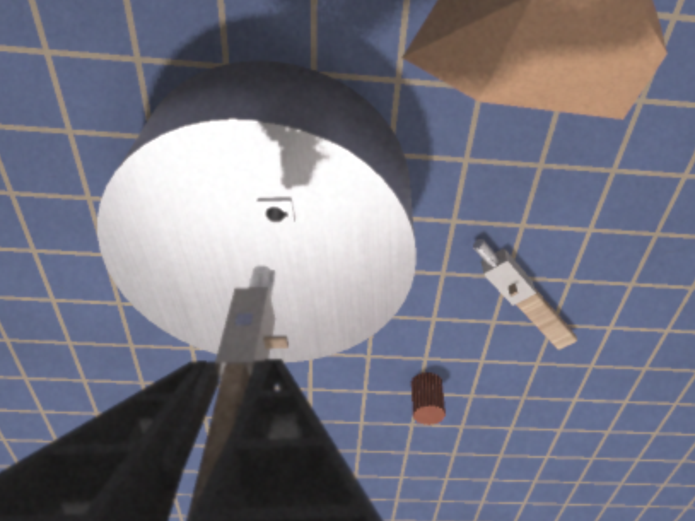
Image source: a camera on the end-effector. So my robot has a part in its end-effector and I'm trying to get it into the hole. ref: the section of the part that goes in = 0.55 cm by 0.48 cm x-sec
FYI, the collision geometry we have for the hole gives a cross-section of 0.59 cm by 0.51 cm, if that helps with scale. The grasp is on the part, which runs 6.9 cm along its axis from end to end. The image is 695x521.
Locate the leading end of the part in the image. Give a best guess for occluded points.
(262, 272)
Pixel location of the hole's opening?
(275, 214)
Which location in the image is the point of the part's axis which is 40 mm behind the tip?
(231, 413)
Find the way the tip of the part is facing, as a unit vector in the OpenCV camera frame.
[-0.02, -0.65, 0.76]
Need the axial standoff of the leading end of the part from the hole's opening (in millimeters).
23.5 mm
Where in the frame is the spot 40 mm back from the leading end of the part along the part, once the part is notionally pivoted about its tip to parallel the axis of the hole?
(231, 413)
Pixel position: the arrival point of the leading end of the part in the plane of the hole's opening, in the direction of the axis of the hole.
(275, 214)
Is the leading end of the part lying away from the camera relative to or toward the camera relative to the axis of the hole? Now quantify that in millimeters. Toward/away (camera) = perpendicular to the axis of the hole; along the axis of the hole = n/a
0.0 mm
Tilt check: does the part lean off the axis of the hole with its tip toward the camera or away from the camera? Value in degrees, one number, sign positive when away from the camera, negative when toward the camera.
0
